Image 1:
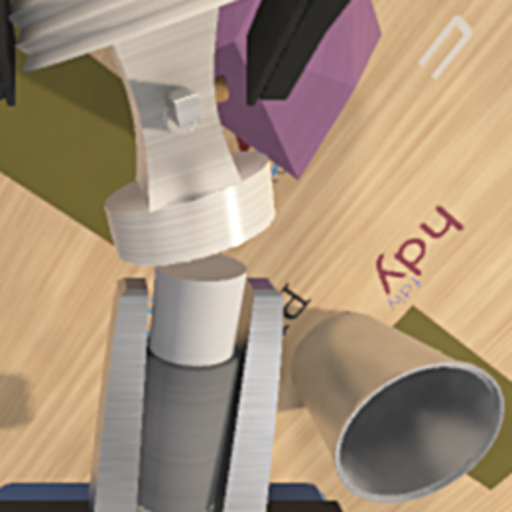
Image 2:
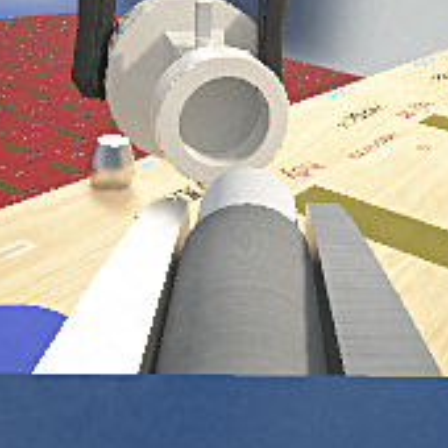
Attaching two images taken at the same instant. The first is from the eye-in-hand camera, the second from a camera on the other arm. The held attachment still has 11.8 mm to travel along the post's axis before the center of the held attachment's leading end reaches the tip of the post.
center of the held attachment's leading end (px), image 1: [193, 232]
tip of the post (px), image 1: [200, 265]
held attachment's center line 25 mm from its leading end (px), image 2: [201, 92]
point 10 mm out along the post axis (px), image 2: [248, 192]
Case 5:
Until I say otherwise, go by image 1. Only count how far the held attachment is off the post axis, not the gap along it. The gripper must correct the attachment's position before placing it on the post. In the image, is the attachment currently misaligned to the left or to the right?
To the left
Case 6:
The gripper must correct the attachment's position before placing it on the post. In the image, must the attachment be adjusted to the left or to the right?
To the right
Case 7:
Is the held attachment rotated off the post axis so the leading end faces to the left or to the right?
right
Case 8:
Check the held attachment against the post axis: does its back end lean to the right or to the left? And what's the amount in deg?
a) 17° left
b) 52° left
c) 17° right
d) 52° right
a
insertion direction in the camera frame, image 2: [0.04, 0.26, -0.96]
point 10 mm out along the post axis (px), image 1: [206, 220]
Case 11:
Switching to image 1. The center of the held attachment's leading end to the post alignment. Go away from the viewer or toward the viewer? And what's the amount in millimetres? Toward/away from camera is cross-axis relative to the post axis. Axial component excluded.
away, 16.8 mm
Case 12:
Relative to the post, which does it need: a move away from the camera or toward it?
away
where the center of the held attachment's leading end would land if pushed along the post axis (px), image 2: [222, 140]
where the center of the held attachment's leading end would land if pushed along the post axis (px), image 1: [186, 291]
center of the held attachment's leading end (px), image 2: [225, 122]
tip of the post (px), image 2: [247, 212]
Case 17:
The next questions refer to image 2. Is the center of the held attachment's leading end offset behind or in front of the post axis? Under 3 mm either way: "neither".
in front
